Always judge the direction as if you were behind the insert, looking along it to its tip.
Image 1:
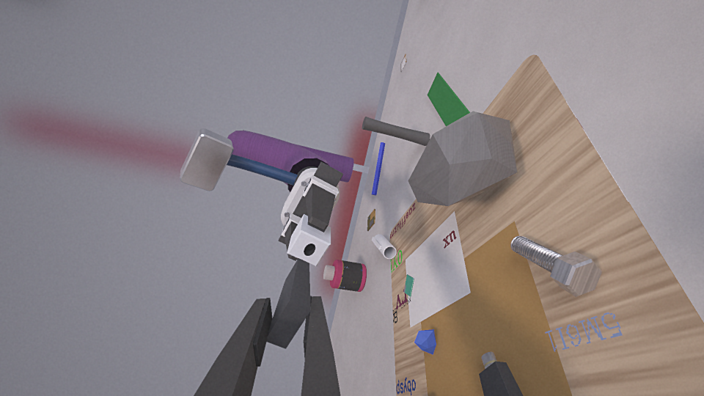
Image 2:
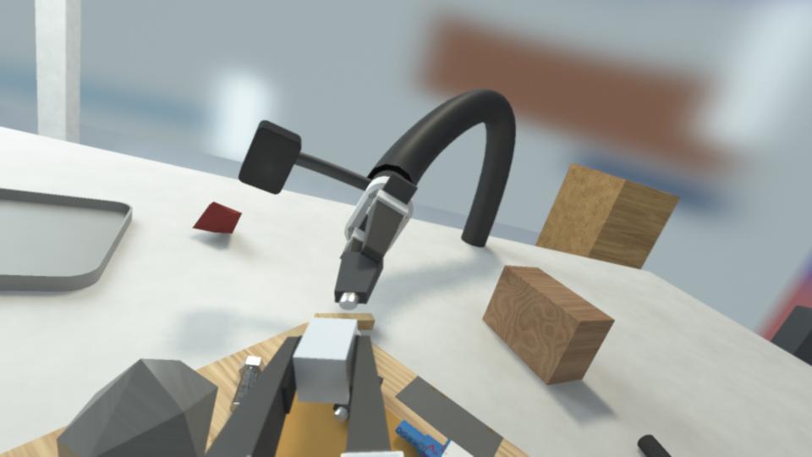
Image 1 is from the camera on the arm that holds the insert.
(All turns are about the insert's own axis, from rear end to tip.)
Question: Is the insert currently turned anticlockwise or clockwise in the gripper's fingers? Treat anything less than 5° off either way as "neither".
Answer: clockwise
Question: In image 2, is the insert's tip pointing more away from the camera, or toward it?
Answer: toward
